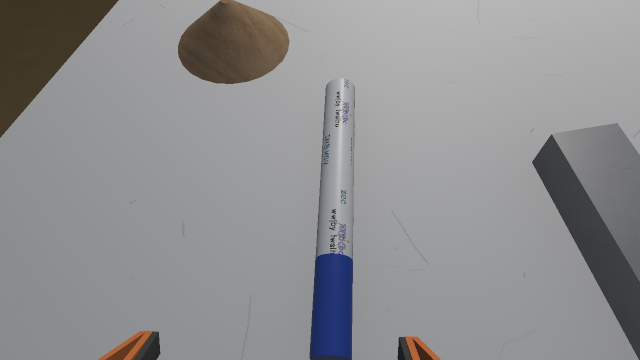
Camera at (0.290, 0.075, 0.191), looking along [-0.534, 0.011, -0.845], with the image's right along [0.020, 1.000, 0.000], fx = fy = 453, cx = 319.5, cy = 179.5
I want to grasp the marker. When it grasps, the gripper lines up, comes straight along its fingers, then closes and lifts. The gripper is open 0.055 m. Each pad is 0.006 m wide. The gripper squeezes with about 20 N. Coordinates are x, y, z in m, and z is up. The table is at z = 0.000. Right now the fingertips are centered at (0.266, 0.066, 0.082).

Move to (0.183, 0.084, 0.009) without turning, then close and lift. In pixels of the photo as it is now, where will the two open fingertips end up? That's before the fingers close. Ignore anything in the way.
(274, 191) and (392, 194)

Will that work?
Yes.
